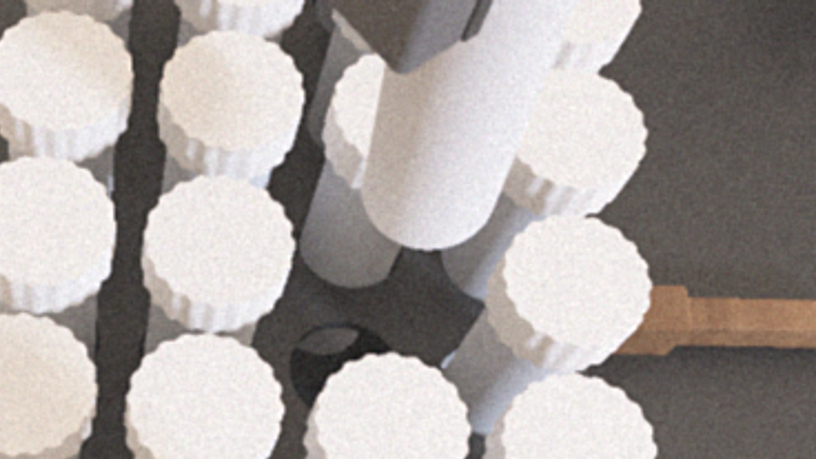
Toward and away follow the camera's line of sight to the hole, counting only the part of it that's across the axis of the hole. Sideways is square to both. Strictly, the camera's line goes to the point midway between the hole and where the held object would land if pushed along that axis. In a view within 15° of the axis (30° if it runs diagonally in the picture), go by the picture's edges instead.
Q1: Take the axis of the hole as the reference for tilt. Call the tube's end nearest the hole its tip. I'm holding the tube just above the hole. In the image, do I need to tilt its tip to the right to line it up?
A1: No
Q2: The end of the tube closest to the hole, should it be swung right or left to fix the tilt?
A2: It should be swung left.
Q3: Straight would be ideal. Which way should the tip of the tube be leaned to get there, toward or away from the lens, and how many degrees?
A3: Toward the lens, 7°
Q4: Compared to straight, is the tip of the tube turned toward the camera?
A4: No
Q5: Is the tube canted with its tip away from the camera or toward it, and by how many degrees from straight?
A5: Tip away from the camera, 7°
